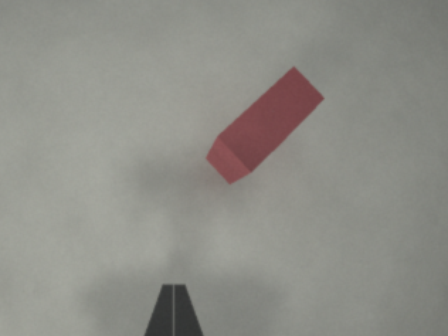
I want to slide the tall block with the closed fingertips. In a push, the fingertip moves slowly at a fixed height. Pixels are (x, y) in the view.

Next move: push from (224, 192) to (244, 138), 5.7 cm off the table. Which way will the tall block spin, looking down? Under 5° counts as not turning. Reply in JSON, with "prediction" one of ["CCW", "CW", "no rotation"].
{"prediction": "CW"}
